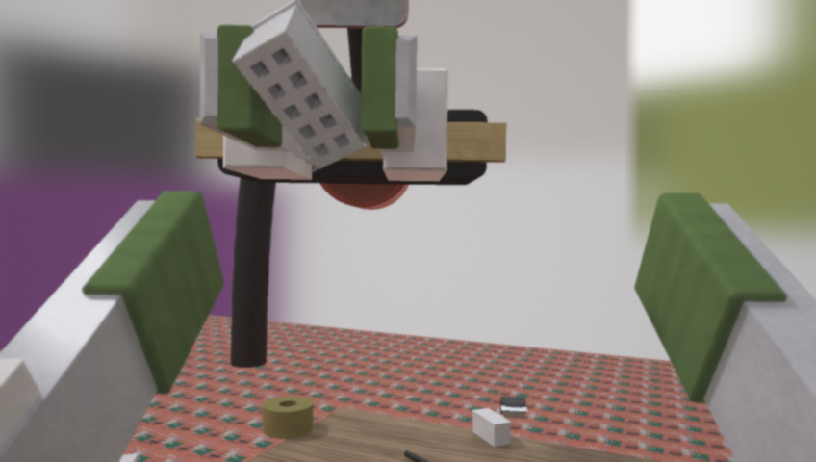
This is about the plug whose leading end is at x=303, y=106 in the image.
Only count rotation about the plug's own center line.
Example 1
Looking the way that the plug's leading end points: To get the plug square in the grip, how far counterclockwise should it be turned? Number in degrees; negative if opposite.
29.1
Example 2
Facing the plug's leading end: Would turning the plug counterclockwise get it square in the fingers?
No
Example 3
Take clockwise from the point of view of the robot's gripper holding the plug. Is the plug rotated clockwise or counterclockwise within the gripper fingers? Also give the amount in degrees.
Clockwise, 29.1 deg
